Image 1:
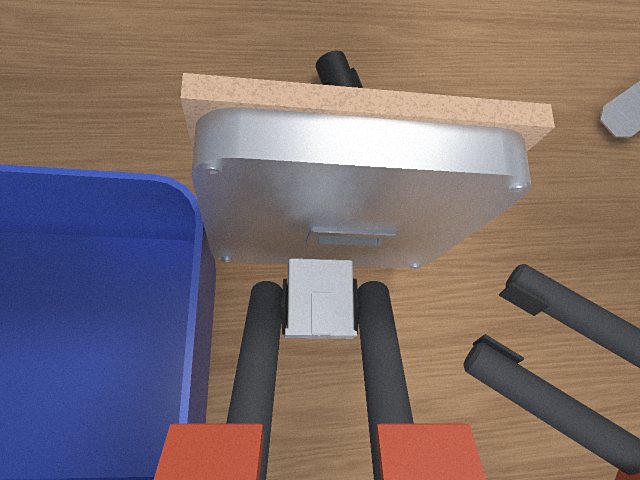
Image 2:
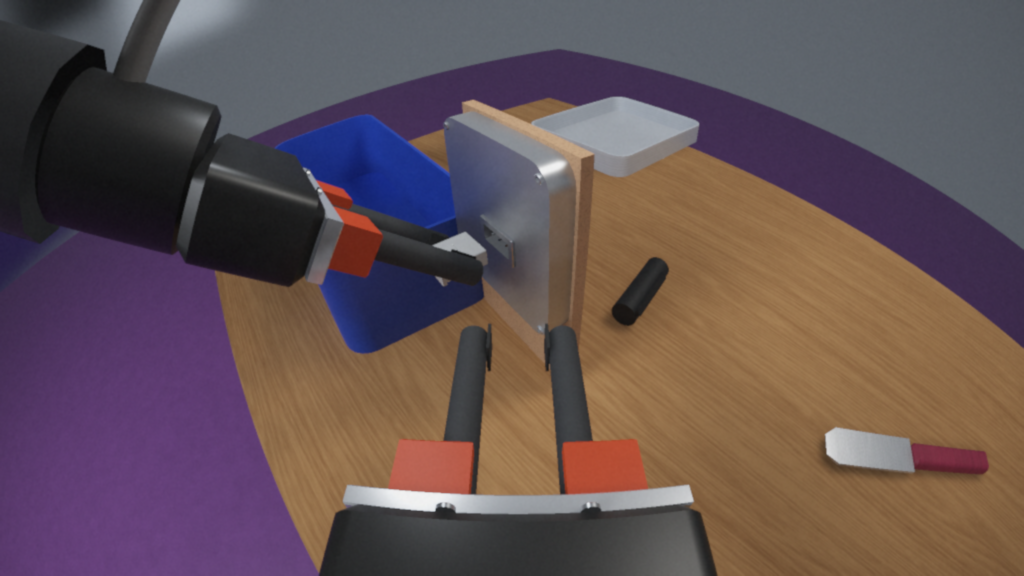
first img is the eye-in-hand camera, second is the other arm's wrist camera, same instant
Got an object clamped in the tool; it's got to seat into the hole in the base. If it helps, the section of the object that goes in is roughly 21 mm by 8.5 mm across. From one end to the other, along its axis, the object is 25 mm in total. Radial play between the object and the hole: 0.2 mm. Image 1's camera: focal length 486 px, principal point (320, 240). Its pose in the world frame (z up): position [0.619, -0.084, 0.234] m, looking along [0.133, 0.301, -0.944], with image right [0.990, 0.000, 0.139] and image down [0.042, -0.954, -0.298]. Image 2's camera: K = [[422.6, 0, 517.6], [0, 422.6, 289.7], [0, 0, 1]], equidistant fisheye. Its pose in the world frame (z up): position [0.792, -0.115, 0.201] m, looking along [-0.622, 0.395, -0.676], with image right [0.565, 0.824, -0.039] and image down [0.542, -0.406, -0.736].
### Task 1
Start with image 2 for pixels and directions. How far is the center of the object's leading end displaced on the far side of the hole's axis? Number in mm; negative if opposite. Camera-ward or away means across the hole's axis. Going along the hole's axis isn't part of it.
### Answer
+11
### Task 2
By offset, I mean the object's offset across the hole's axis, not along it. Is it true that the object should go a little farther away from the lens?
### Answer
No
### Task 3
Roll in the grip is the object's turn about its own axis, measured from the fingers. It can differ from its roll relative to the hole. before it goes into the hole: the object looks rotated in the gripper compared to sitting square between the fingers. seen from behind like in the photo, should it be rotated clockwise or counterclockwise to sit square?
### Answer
counterclockwise
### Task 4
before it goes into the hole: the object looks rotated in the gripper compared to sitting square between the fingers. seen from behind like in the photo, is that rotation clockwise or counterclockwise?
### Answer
clockwise
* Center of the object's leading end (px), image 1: (319, 262)
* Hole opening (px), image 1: (350, 240)
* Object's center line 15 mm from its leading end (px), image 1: (319, 306)
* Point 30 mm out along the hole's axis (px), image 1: (352, 332)
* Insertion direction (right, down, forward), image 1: [0.00, -0.95, 0.30]
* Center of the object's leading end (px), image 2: (476, 247)
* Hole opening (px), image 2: (495, 241)
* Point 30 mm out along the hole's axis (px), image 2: (439, 265)
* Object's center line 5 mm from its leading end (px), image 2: (467, 251)
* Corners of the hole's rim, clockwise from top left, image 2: (483, 223), (507, 244), (508, 260), (485, 238)
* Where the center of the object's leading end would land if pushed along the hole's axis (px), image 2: (486, 243)
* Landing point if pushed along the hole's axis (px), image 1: (319, 245)
